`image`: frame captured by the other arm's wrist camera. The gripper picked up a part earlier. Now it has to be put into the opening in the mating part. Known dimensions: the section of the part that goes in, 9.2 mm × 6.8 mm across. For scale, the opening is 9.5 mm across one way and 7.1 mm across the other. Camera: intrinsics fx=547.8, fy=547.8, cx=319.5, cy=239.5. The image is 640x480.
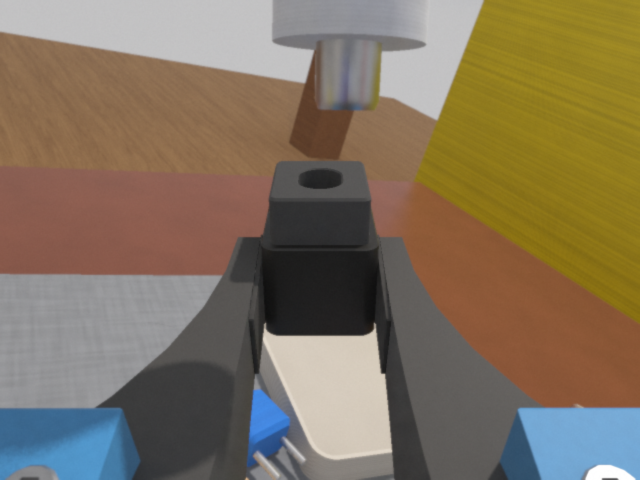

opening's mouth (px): x=320, y=177
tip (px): x=346, y=109
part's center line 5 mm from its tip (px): x=348, y=60
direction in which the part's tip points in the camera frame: [-0.03, 0.97, 0.25]
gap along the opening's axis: 17.0 mm
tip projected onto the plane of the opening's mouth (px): x=343, y=250

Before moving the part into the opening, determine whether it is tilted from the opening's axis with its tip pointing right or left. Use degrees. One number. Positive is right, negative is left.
-1

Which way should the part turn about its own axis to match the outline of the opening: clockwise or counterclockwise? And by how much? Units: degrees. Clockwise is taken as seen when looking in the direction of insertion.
2° counterclockwise

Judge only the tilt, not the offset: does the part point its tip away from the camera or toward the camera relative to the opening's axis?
toward

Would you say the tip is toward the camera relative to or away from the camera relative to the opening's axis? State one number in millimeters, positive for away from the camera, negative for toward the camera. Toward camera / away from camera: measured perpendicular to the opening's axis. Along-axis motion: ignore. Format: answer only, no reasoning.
-25.2

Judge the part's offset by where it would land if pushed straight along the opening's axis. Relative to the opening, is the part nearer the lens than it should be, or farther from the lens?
Nearer

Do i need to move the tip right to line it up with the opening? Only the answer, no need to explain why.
no
